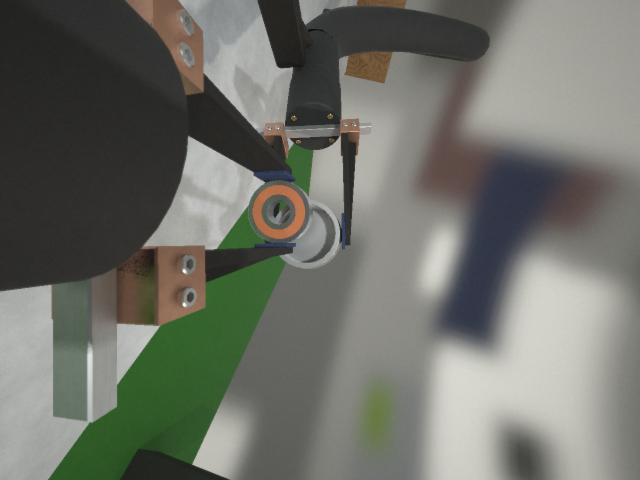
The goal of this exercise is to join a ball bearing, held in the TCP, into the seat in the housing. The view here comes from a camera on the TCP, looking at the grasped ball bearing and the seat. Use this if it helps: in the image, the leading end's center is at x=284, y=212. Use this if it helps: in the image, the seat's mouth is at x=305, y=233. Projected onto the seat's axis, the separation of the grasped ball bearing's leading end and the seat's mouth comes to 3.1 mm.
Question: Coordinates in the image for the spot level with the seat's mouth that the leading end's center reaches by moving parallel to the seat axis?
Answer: x=285, y=213
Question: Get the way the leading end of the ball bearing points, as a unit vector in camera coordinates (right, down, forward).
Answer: [0.11, -0.08, 0.99]
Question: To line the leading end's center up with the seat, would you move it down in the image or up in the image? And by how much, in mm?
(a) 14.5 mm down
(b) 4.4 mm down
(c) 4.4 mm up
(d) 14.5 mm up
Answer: a
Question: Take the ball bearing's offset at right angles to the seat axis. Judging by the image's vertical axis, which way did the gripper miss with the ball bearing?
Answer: Up
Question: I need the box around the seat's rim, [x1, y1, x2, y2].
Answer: [276, 204, 334, 262]
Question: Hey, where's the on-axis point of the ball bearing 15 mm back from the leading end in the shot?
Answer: x=278, y=212
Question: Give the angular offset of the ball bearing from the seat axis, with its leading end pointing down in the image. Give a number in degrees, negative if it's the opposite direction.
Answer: -8
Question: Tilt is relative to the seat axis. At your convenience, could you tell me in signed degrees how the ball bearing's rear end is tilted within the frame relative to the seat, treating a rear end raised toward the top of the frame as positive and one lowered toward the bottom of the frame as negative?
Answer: -8°
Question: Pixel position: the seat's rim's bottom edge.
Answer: x=305, y=263
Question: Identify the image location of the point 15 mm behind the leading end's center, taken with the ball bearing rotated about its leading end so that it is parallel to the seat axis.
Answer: x=279, y=208
